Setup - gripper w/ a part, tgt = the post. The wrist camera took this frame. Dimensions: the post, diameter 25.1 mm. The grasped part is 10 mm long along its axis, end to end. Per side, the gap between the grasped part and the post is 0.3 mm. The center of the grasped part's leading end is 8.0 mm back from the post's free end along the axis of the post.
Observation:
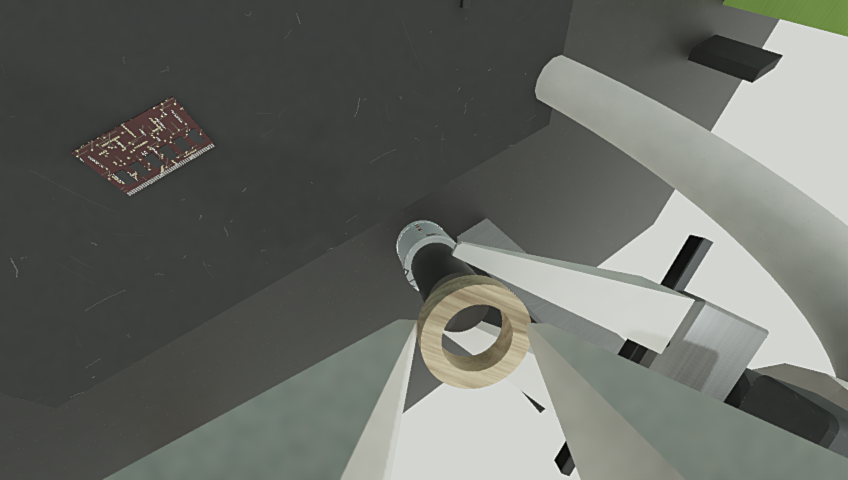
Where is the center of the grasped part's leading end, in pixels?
(469, 325)
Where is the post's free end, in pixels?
(459, 303)
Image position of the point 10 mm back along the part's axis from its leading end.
(477, 338)
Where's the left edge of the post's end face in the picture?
(427, 305)
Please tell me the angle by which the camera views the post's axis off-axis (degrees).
28
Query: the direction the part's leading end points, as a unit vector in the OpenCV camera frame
[-0.15, -0.24, 0.96]
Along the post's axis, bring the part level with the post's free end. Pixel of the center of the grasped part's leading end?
(463, 316)
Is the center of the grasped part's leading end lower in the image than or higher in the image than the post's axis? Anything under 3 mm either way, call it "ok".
Lower
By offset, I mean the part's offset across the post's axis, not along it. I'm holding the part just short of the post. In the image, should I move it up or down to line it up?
up
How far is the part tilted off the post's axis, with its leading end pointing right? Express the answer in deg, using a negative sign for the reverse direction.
0
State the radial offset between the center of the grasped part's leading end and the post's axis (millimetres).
6
